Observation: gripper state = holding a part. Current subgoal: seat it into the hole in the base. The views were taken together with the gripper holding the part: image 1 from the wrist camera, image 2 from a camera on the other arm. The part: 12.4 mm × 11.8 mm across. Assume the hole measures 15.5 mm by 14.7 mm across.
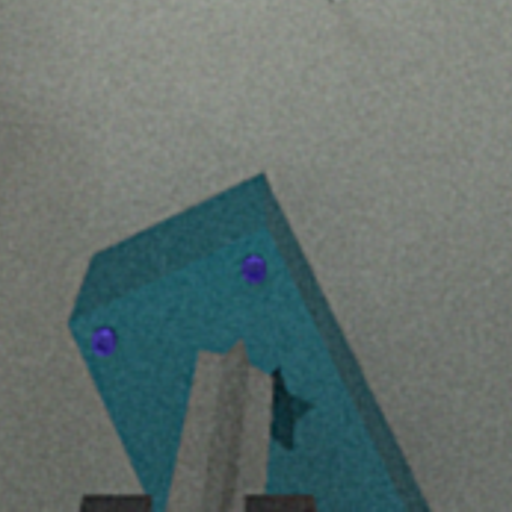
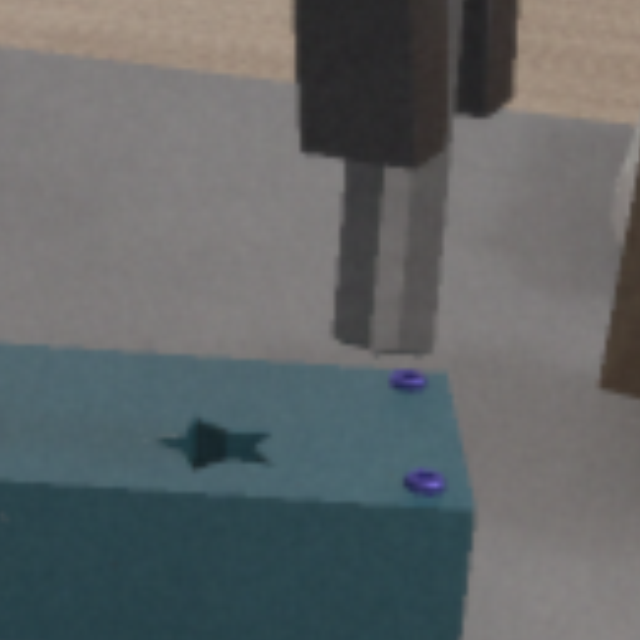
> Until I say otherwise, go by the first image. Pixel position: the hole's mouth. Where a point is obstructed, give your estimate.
[272, 411]

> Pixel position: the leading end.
[234, 371]

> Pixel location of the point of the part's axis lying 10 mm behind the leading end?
[225, 429]

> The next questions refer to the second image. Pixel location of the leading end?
[387, 348]

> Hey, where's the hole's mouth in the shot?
[216, 443]

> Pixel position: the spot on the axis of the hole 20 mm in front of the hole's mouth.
[227, 285]

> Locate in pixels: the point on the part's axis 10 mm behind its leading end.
[394, 263]

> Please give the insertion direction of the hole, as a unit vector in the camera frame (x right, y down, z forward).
[-0.09, 0.94, 0.33]

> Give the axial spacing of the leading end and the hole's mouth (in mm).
14.4

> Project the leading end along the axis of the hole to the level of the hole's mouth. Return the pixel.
[376, 461]

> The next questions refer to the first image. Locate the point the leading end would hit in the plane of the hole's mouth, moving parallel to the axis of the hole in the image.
[235, 309]

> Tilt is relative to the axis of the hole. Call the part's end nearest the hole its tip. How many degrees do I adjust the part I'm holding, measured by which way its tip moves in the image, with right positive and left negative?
-6.3°

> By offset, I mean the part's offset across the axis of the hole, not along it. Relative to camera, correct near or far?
Far

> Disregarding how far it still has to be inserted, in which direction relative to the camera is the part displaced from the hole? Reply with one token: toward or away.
toward

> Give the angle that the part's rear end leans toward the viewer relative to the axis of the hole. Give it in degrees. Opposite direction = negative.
-3.4

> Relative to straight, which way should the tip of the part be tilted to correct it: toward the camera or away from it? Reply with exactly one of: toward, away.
away

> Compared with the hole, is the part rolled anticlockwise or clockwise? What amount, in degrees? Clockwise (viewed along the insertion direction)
4.1° clockwise
